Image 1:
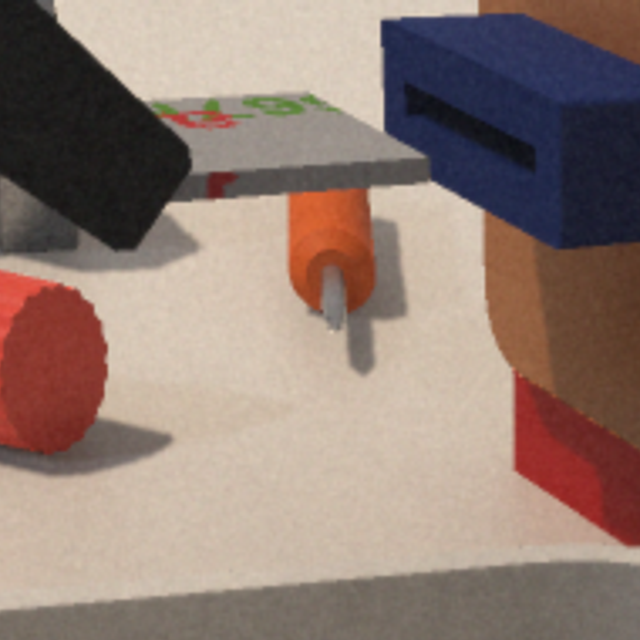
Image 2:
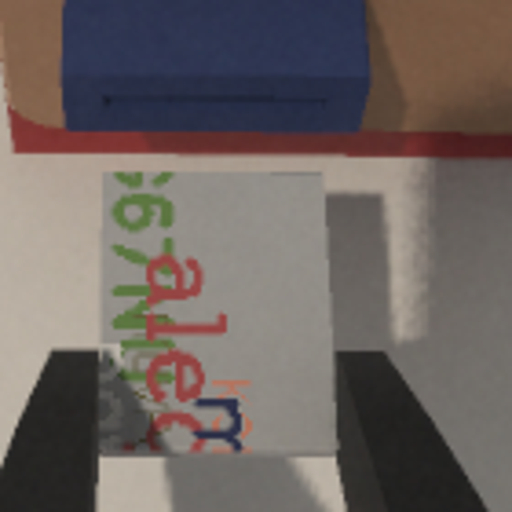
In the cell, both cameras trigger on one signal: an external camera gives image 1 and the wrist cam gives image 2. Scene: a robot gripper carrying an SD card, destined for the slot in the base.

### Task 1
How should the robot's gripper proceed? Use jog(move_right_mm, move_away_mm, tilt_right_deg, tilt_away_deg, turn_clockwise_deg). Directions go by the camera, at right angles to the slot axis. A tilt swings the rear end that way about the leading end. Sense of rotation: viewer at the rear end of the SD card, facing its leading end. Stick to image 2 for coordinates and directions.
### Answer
jog(0.4, 0.0, 0, 0, 0)
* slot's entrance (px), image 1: (467,130)
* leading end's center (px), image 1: (368,135)
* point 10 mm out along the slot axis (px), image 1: (361,137)
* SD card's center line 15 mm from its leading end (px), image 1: (201,146)
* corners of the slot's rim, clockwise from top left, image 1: (404,81), (534,147), (535,183), (405,115)
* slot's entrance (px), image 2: (214,104)
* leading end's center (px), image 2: (212,175)
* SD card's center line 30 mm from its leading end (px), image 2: (217,435)
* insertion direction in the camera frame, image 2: [0.00, -0.93, 0.37]
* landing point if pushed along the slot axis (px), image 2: (211,104)
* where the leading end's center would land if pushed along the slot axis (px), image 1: (465,129)
